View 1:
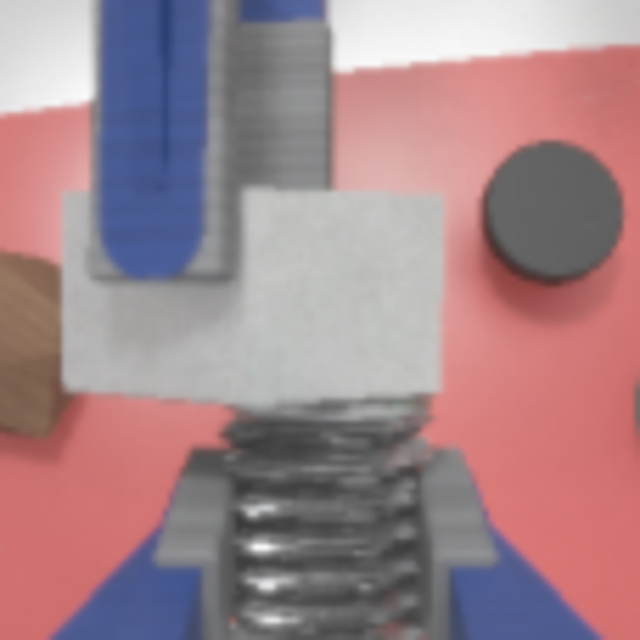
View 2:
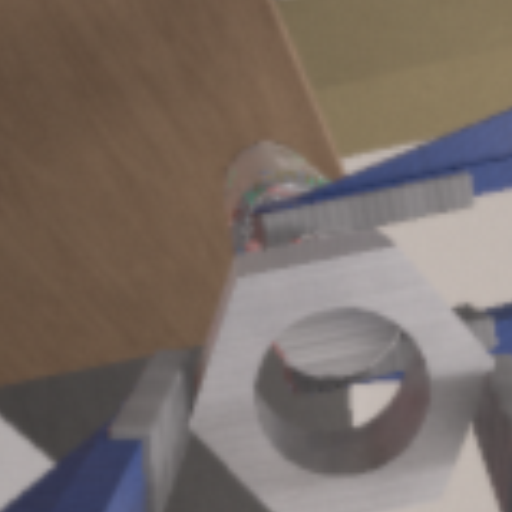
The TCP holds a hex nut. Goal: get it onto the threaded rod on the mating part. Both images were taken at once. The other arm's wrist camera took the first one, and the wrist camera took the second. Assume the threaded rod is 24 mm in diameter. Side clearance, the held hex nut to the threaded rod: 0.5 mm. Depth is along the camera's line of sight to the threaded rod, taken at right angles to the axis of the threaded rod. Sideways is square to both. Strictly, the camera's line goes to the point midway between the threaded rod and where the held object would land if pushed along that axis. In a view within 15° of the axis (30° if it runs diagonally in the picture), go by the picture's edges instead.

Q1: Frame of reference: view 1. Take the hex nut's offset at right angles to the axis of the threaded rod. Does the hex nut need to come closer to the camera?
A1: Yes.

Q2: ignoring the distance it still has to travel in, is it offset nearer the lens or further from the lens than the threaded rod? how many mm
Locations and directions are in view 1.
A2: further from the lens, 2.7 mm

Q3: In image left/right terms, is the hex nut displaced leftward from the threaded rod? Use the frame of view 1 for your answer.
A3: Yes

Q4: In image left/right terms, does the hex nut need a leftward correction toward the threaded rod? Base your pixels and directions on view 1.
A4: No

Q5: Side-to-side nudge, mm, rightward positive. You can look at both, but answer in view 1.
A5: 7.6 mm
